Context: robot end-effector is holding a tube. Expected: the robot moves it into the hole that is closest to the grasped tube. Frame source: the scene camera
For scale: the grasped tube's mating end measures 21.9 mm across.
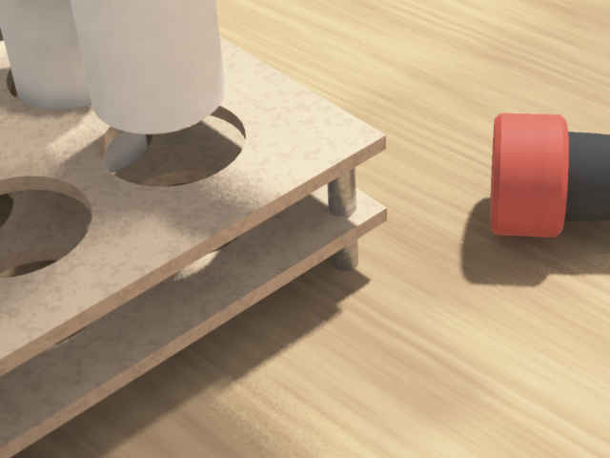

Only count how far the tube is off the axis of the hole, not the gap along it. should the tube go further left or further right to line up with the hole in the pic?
further right

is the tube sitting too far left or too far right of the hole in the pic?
too far left

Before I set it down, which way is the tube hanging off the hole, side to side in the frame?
Left
